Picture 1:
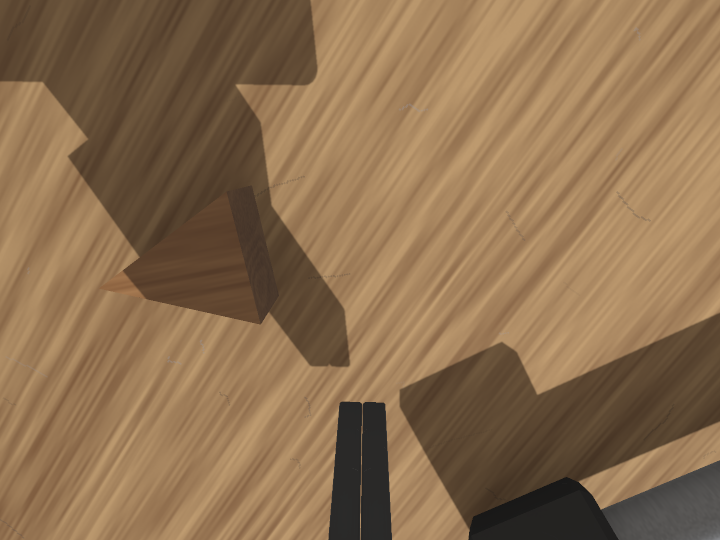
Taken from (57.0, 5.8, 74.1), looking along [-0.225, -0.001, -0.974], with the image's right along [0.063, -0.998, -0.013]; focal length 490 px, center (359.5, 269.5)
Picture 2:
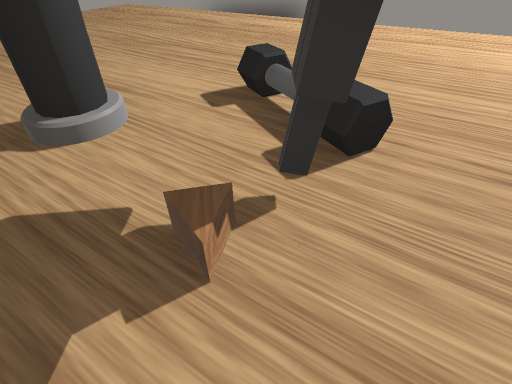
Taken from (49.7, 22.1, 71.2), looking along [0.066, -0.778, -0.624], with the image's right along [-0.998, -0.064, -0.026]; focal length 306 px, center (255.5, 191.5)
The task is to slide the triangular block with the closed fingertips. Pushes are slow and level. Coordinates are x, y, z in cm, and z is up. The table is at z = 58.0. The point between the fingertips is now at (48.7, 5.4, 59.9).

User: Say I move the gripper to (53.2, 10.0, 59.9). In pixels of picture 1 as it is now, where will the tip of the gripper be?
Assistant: (218, 277)

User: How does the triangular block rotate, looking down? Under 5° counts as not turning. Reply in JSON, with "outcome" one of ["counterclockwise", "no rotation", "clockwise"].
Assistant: {"outcome": "counterclockwise"}
